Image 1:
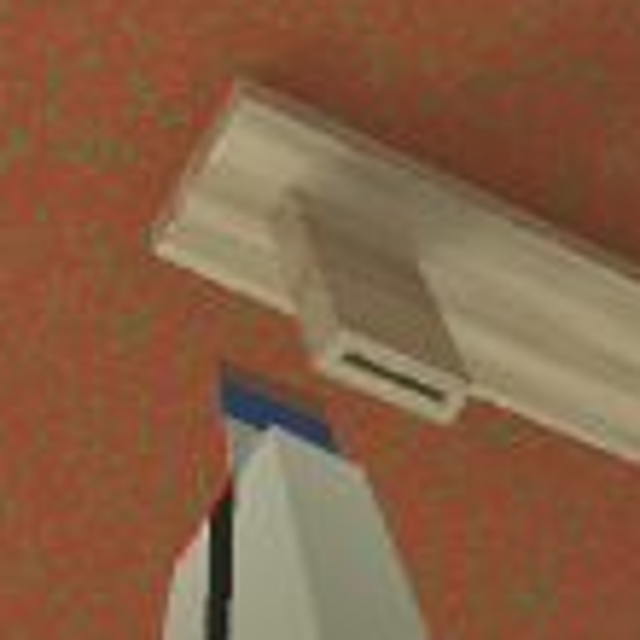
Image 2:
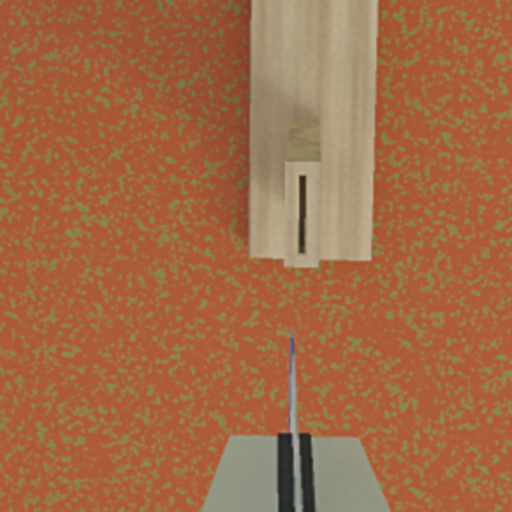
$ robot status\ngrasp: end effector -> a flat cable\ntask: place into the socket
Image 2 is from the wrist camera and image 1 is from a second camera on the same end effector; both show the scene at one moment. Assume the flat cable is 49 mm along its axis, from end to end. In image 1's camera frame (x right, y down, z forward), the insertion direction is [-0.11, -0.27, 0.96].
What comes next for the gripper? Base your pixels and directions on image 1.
Move the flat cable 11.1 mm to the right and 13.2 mm away from the viewer. Then guide it straight in.
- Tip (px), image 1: (268, 379)
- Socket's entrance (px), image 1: (395, 378)
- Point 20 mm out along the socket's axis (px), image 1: (438, 486)
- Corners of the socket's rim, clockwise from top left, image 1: (347, 352), (447, 395), (442, 403), (342, 360)
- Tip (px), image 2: (290, 366)
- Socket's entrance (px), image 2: (302, 214)
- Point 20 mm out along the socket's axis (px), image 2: (300, 253)
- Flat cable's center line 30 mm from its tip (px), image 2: (295, 469)
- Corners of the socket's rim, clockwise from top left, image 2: (299, 175), (306, 175), (305, 253), (298, 253)
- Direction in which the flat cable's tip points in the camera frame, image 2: [0.00, -0.15, 0.99]
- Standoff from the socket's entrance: 15.1 mm
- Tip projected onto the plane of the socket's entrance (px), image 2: (293, 327)
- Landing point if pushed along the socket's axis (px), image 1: (248, 302)
